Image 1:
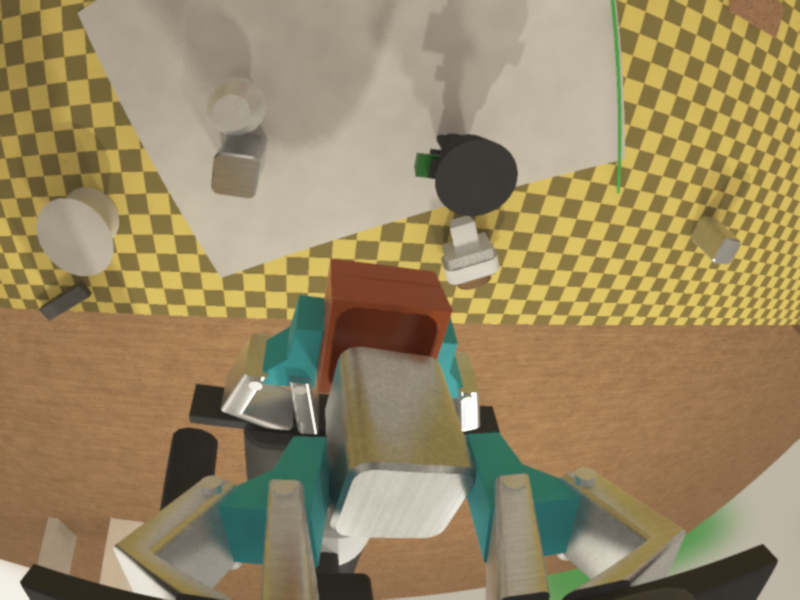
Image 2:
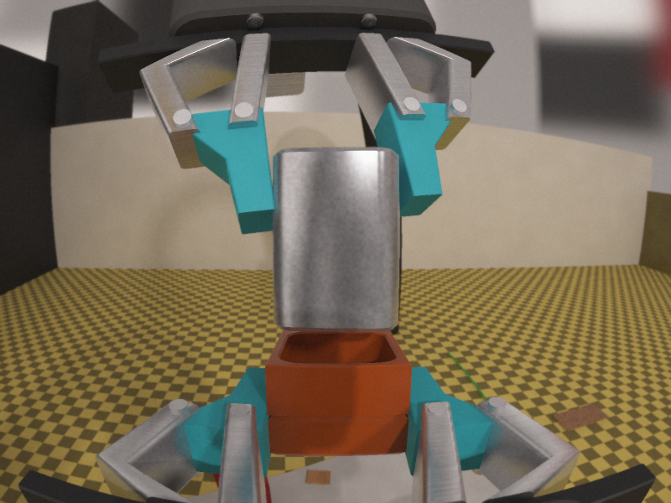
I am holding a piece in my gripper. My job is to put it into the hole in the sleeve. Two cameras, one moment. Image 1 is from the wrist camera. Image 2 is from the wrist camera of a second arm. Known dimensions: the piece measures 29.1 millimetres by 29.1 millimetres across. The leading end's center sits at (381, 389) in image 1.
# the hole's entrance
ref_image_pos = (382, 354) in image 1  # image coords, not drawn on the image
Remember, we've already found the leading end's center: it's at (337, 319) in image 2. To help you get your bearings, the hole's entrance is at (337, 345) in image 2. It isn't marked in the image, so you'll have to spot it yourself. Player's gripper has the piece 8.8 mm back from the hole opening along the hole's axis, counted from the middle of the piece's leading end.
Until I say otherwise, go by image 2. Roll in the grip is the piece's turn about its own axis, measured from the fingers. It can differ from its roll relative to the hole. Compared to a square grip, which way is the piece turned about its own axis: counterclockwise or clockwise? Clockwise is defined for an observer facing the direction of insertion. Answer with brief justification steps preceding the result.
Across its leading end, its midline runs from (286, 318) to (389, 319)
Square in the fingers, that would run from (285, 321) to (386, 316)
So it's rolled about 16° clockwise
So: Clockwise
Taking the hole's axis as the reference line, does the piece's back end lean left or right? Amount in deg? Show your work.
Leading end at (337, 319)
30 mm back along its center line: (337, 201)
If it were straight, that would be at (337, 201)
The difference has a component of 0.0 px right
At about 3.98 px/mm, that's 0.0 / 3.98 = 0.0 mm
Its back end leans asin(0.0 / 30) = 0° that way
So: 0°
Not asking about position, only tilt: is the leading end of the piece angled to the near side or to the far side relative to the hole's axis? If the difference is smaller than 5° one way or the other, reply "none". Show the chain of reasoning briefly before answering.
If it were straight, the piece would be seen about 77° from end-on
It's seen about 77° from end-on
Its back end leans 77 - 77 = 0°
So: none
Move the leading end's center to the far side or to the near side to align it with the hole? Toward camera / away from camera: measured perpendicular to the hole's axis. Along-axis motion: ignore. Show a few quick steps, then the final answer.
Image 2: leading end at (337, 319), hole at (337, 345)
Image 1: leading end at (381, 389), hole at (382, 354)
Let g be the gap along the axis, d the offset away from image 2's camera, and s the offset to the right in image 2
s ≈ 0.0 mm
In image 2 it looks 6.7 mm out along the axis: 0.96 g + 0.28 d = 6.7
In image 1 it looks 9.8 mm out along the axis: 0.62 g - 0.74 d + 0.28 s = 9.8
Solving: g = 8.7 mm, d = -5.9 mm
So: Far side
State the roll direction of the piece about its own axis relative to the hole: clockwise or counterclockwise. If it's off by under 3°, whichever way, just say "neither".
Clockwise
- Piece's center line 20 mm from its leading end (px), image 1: (390, 440)
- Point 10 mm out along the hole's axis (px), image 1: (386, 376)
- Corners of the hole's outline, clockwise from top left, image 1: (339, 306), (442, 317), (418, 394), (326, 387)
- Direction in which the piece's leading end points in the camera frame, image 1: [-0.15, -0.51, 0.85]
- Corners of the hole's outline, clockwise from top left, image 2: (289, 331), (383, 331), (399, 361), (276, 361)
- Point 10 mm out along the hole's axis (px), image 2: (337, 309)
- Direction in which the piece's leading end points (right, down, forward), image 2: [0.00, 1.00, 0.04]
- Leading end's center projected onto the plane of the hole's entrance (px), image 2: (337, 351)
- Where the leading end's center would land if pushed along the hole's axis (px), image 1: (378, 369)
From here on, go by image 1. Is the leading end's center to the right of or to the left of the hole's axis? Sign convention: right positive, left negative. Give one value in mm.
-2.0
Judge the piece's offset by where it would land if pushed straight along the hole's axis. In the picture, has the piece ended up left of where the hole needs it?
Yes
